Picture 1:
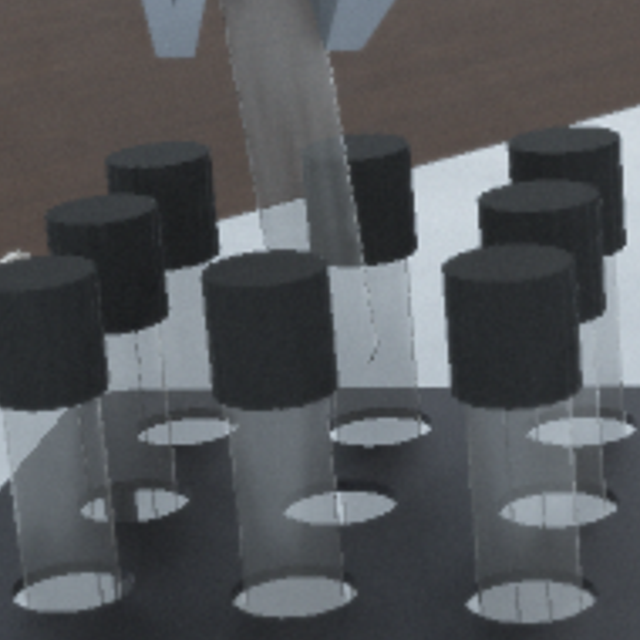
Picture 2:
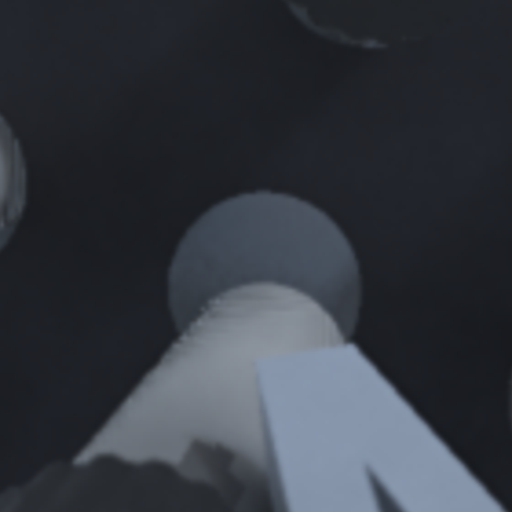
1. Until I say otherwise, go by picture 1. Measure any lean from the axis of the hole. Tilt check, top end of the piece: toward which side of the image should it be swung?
Right
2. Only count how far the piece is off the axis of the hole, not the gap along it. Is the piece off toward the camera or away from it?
toward
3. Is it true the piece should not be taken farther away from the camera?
No
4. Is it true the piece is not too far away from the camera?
Yes
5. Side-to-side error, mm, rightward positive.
0.8 mm
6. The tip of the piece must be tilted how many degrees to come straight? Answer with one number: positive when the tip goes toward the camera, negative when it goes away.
+2°
